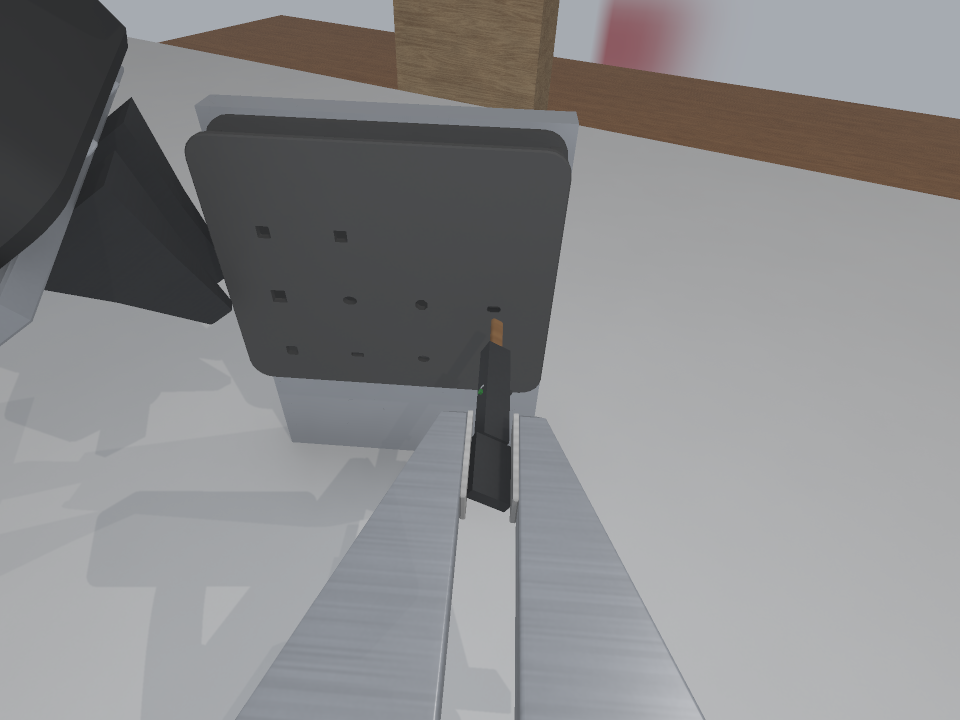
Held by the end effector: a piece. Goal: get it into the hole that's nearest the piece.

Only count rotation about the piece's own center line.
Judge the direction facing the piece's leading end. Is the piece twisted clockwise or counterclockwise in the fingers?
counterclockwise
